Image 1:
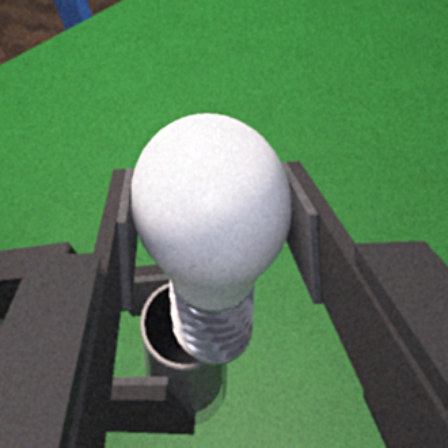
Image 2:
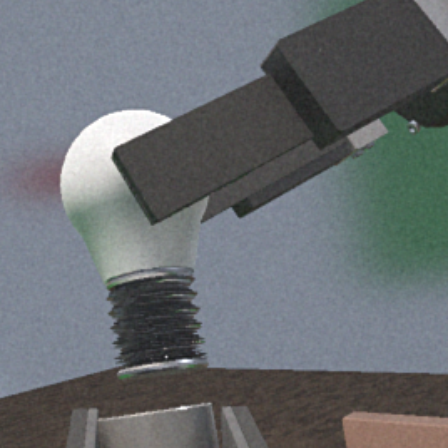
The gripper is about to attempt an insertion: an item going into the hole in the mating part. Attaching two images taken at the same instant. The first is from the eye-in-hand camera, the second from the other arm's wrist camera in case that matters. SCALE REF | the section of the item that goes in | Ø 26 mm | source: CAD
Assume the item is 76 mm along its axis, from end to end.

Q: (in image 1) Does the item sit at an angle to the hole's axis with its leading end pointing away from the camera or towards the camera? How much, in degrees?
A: 0°
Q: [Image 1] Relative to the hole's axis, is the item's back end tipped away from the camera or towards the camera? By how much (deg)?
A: 0°
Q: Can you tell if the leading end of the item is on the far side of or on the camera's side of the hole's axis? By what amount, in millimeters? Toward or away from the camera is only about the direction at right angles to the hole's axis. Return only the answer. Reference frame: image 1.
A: Camera's side, 6 mm
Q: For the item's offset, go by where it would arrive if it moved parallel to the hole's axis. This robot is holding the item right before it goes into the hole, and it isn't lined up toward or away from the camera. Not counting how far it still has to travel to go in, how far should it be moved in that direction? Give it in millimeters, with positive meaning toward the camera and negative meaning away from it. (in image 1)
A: -6 mm
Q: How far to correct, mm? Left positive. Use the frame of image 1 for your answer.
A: 10 mm
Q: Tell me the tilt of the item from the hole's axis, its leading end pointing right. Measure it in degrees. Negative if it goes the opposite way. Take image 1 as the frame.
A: 0
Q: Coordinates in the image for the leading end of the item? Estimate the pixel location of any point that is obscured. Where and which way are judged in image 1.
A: (212, 323)
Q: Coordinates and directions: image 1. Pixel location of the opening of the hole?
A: (183, 321)
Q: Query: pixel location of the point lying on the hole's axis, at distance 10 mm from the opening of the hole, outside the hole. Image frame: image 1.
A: (181, 301)
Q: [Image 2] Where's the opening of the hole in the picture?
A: (153, 411)
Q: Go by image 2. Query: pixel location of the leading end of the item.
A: (163, 373)
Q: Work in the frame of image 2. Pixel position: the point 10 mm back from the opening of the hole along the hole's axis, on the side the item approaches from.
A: (146, 369)
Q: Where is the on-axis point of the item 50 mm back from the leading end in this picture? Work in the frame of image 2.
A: (136, 197)
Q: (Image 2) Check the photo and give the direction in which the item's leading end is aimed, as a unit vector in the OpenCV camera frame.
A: [0.13, 0.92, -0.38]
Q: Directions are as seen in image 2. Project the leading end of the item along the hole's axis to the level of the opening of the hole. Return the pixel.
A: (169, 408)
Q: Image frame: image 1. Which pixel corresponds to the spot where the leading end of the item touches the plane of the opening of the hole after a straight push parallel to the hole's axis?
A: (213, 341)
